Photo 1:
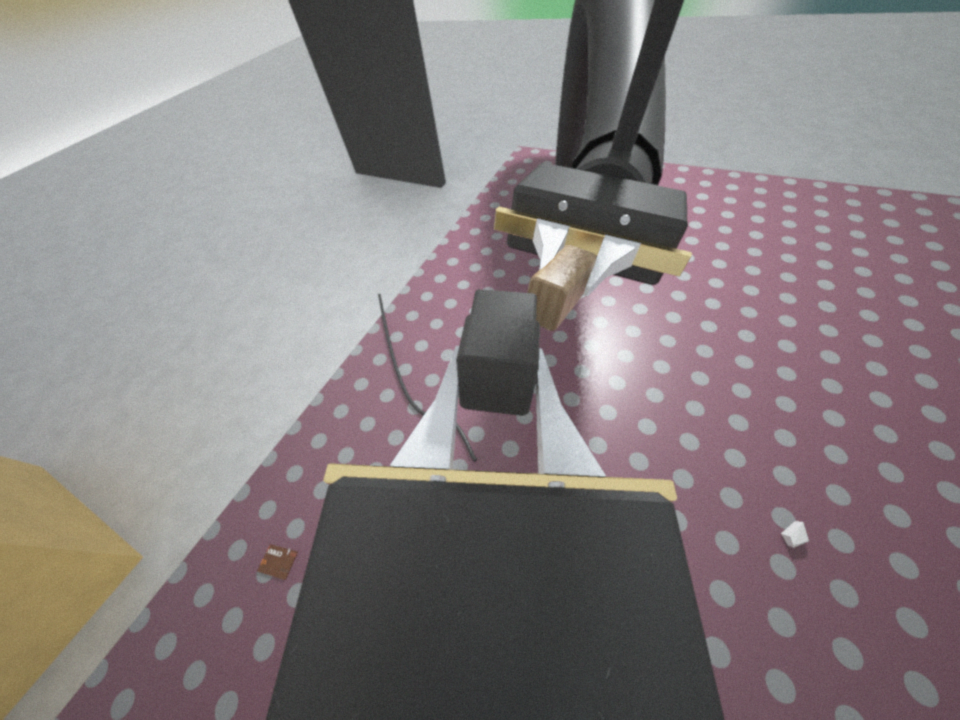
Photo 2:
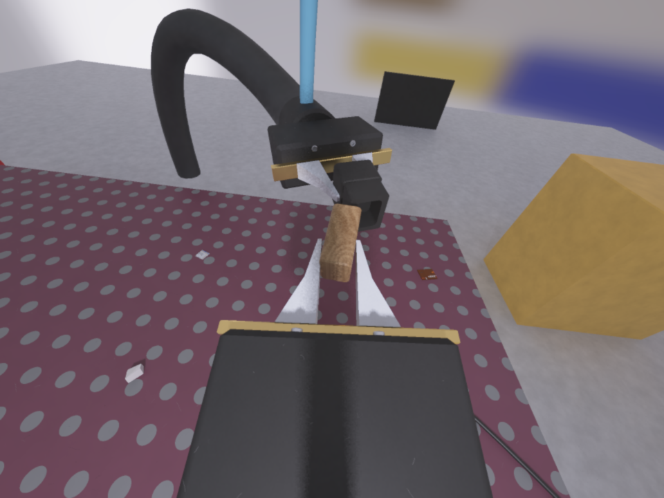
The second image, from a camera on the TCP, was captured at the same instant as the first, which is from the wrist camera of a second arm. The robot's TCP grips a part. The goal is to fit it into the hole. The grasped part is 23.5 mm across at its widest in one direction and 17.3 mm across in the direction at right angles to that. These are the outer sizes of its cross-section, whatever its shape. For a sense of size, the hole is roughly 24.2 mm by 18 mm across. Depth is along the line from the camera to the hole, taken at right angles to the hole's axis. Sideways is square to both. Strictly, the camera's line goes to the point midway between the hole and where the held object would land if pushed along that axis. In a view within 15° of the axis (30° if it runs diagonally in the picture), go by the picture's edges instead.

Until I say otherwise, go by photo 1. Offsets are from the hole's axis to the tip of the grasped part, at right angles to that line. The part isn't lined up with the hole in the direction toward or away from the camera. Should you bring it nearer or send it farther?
Farther

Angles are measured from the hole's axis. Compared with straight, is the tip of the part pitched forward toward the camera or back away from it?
The tip is pitched forward toward the camera.

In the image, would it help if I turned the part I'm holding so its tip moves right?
Yes

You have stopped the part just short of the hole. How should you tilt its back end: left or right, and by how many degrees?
Left, 25°

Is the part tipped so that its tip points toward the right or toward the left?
Its tip points toward the left.

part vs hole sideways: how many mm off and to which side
16.7 mm, right
